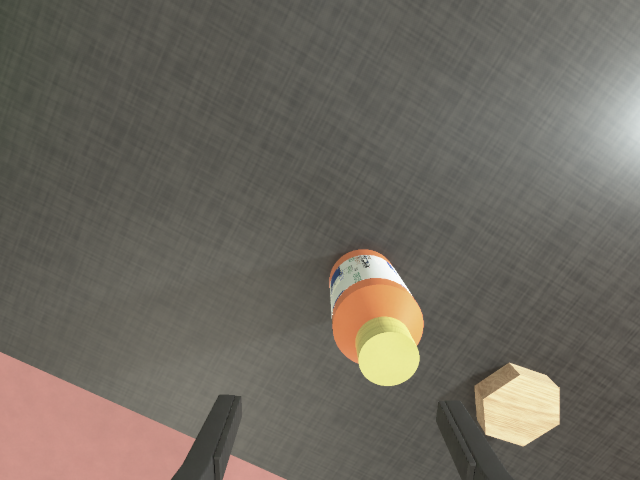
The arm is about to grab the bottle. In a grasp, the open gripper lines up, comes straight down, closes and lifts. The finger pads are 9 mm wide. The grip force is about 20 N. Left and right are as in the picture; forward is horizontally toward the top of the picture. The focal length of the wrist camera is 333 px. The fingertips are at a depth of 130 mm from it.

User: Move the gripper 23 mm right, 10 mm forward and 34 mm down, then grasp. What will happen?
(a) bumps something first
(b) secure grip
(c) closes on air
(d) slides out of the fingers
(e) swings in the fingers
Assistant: b

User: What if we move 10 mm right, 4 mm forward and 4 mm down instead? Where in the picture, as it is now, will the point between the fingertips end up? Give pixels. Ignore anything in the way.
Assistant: [364, 391]

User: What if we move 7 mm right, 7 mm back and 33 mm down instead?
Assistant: [349, 371]
